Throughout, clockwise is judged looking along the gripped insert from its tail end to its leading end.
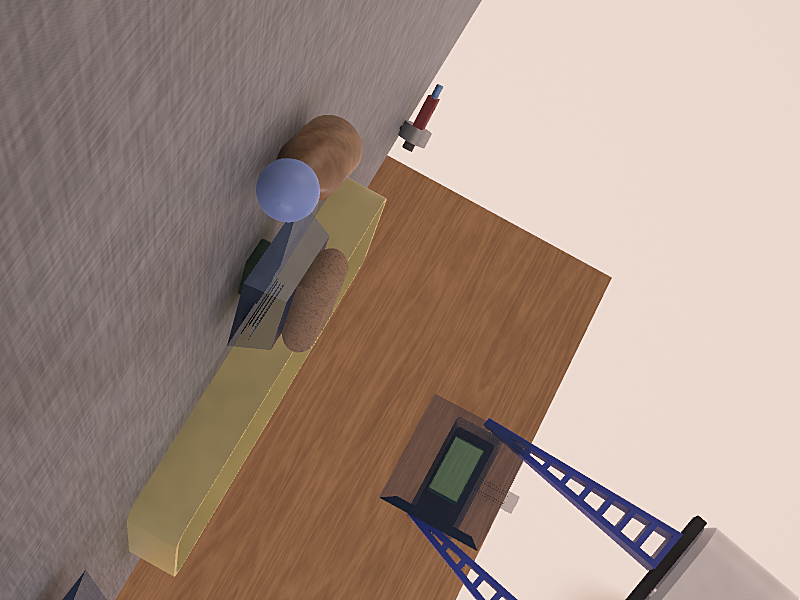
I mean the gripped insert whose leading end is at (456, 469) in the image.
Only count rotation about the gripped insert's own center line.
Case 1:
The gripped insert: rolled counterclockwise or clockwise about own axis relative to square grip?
Clockwise

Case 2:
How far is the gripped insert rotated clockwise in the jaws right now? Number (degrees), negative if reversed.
13
